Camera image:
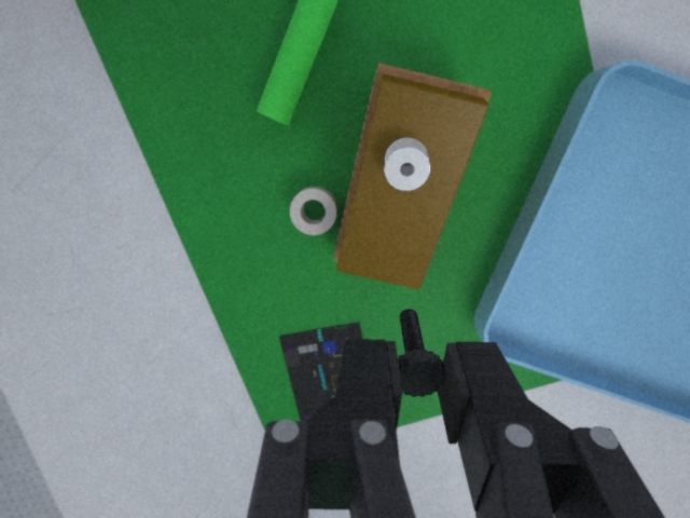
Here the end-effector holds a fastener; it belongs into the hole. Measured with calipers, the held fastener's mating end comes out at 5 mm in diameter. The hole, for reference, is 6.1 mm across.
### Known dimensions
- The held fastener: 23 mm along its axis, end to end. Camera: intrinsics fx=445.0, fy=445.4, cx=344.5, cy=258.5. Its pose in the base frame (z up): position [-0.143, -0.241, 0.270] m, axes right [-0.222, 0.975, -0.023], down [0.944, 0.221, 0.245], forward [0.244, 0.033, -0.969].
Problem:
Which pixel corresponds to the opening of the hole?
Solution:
(407, 169)
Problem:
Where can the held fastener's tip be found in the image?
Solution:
(408, 315)
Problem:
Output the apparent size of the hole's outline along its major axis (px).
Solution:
14 px
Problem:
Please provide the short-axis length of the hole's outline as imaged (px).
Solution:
13 px
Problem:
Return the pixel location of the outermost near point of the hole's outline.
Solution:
(406, 163)
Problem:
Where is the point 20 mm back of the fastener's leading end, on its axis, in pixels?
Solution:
(418, 371)
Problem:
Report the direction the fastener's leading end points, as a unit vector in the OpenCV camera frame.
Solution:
[0.00, -0.55, 0.84]
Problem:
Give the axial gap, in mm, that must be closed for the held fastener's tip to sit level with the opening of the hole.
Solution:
90 mm
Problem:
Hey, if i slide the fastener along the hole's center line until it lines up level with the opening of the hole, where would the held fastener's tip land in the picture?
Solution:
(402, 186)
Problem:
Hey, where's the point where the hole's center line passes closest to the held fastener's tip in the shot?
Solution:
(416, 293)
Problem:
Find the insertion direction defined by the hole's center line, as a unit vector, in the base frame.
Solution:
[-0.31, 0.00, -0.95]
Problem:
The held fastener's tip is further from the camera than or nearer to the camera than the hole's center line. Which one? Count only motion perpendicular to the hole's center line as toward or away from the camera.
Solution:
Further
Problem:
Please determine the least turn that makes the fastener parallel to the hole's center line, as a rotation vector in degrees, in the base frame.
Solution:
[5, 0, -2]
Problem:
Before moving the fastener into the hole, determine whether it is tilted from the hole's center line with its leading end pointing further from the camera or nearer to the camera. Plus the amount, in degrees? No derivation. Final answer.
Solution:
Nearer, 2°
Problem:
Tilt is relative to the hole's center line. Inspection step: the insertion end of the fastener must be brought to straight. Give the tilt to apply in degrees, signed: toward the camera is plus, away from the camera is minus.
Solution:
-2°
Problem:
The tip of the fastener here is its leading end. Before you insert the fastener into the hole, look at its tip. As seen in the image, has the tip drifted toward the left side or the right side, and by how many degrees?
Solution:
The left side, 5 degrees
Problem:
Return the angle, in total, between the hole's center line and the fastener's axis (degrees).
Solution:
5°
